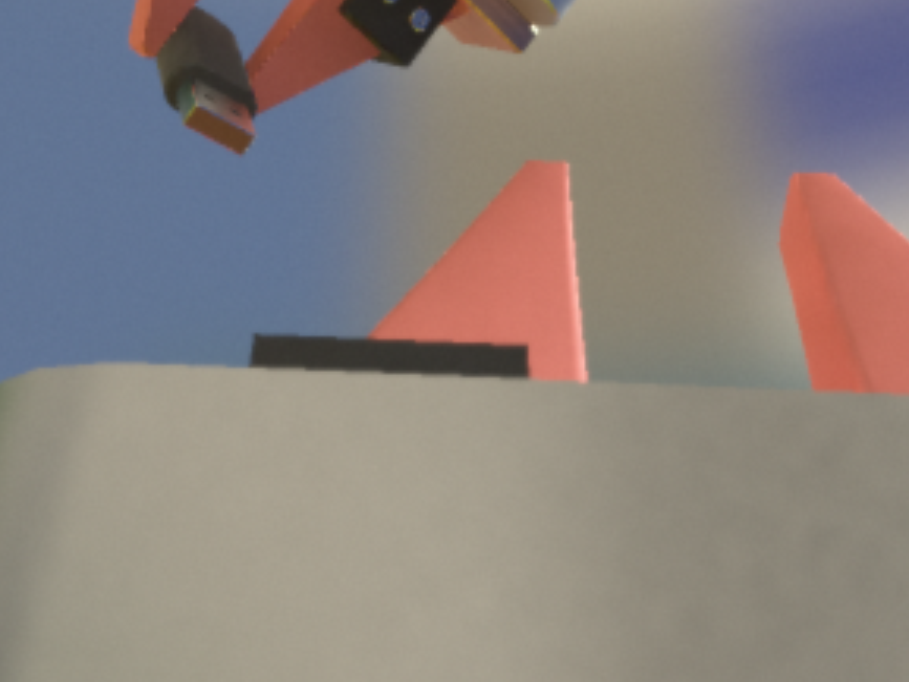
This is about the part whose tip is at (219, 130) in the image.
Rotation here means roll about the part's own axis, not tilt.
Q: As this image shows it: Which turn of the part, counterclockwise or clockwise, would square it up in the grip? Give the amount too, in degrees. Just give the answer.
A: clockwise, 12°
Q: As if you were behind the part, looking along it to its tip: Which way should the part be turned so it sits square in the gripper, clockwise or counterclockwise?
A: counterclockwise
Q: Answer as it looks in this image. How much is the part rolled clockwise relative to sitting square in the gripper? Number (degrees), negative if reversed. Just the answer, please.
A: -12
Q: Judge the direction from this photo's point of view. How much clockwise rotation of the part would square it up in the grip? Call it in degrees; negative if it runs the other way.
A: 12
